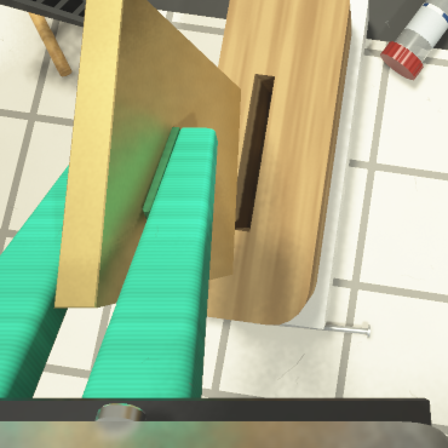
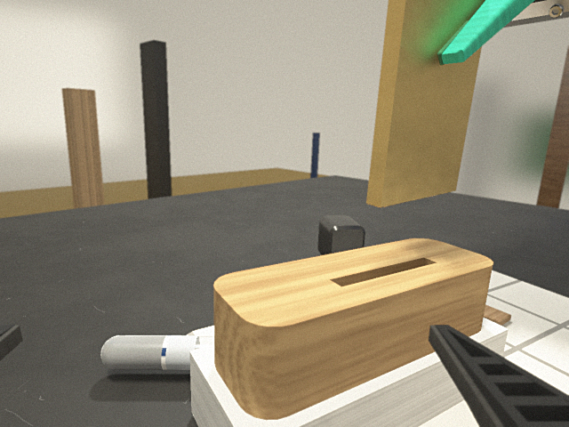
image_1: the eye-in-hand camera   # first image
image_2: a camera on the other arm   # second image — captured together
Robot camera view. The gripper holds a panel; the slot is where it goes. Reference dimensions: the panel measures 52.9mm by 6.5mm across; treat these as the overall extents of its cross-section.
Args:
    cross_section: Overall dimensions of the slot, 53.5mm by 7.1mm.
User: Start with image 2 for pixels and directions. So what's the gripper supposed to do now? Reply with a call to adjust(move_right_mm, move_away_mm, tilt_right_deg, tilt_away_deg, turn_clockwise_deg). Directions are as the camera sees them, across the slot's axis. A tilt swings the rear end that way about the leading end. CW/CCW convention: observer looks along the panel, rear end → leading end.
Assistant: adjust(-7.4, -8.8, -1, 3, 7)
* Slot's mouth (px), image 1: (252, 150)
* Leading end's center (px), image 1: (226, 179)
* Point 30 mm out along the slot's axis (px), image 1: (232, 139)
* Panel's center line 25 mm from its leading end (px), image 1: (197, 169)
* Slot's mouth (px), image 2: (387, 270)
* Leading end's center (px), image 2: (415, 196)
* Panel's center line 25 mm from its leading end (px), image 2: (424, 133)
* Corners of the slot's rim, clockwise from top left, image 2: (329, 279), (423, 257), (437, 262), (341, 286)
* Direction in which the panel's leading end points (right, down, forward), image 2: [-0.04, 0.96, 0.29]
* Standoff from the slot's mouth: 29.6 mm
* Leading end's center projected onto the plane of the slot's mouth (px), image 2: (406, 265)
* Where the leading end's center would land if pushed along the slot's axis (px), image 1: (246, 184)
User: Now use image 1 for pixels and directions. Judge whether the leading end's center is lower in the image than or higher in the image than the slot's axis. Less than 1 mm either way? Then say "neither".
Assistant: Lower
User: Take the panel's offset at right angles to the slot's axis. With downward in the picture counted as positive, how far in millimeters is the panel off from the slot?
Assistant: +11.4 mm
